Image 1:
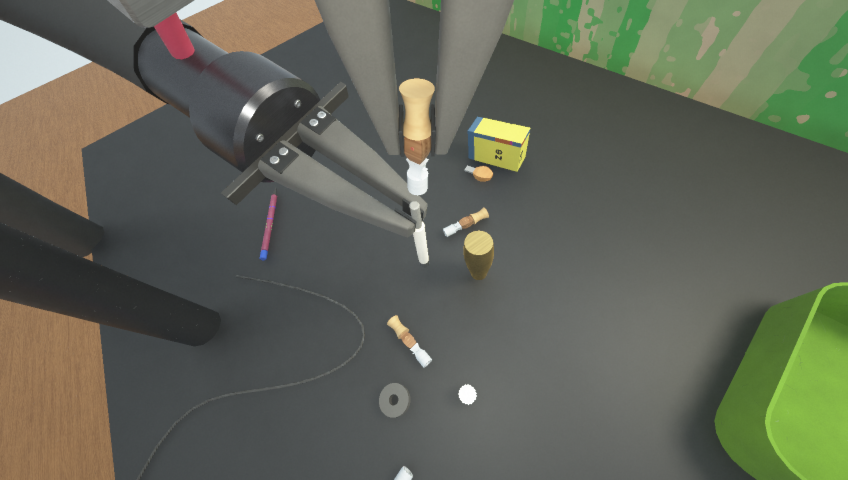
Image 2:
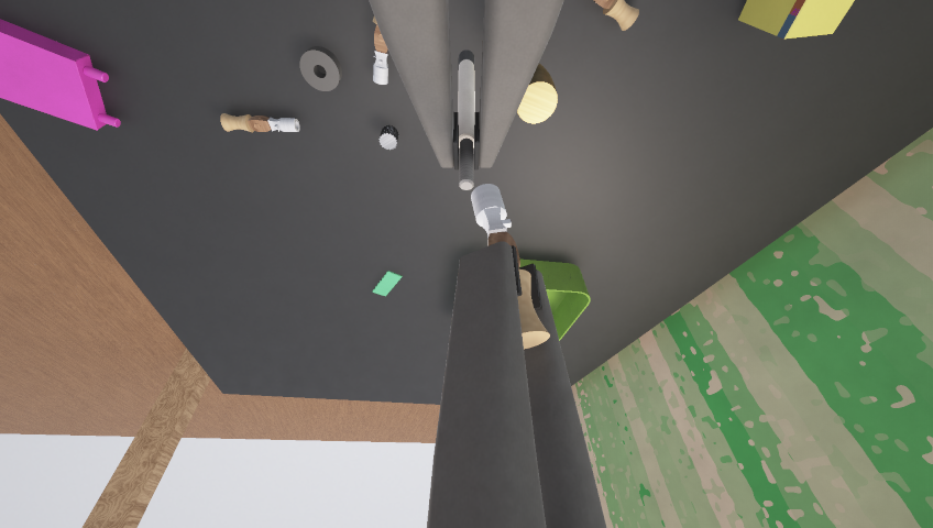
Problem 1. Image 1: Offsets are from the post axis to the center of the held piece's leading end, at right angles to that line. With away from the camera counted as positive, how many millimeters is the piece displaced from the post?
6.6 mm
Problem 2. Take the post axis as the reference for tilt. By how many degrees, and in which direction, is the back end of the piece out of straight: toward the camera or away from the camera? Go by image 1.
7°, away from the camera
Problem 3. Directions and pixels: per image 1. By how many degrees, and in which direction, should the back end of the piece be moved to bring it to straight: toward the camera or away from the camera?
7°, toward the camera
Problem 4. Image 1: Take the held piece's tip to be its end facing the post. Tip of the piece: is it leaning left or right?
Left.
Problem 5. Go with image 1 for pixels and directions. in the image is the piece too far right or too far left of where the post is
too far right
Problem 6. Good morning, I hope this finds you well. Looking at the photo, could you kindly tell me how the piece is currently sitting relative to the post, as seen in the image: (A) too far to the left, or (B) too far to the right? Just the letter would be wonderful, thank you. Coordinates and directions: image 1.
B
